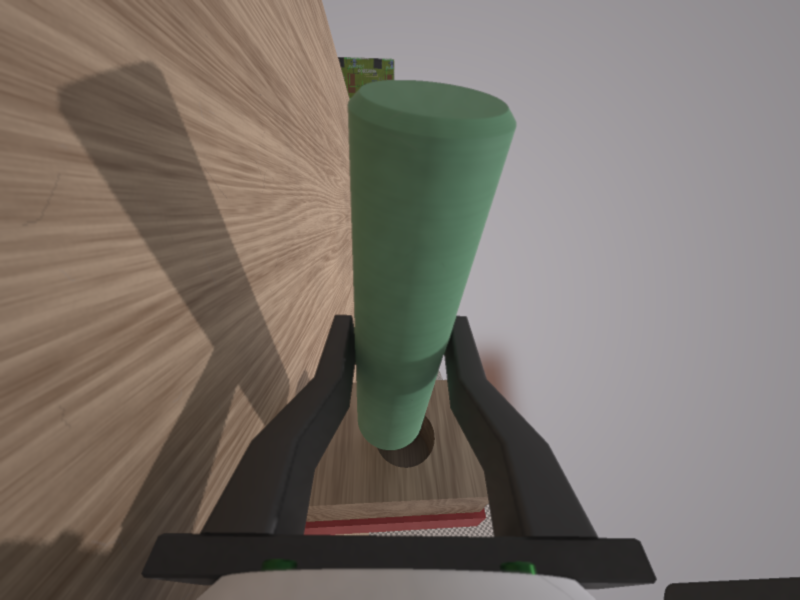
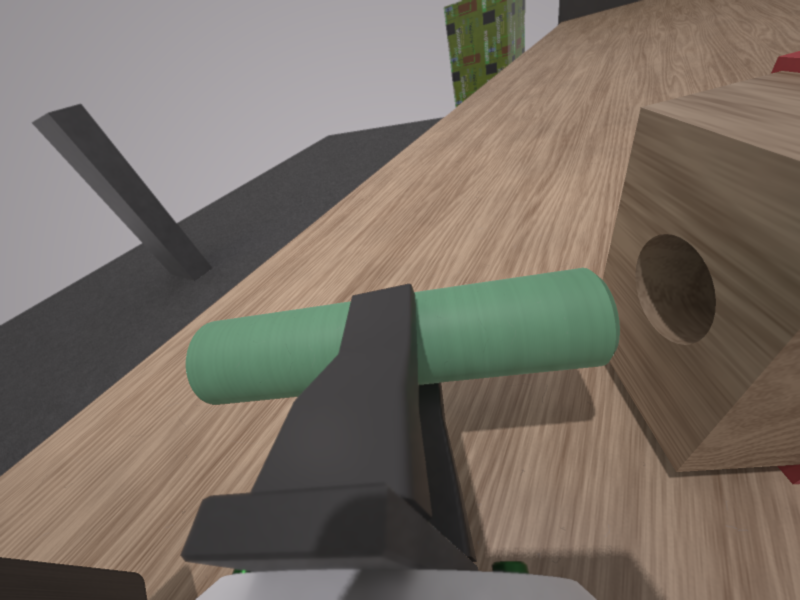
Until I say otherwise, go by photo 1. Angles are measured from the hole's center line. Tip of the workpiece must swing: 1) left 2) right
2
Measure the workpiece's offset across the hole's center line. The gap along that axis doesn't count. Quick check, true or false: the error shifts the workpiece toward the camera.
False
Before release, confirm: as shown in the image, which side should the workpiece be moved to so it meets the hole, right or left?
Right
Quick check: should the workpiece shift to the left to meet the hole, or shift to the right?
It should shift to the right.
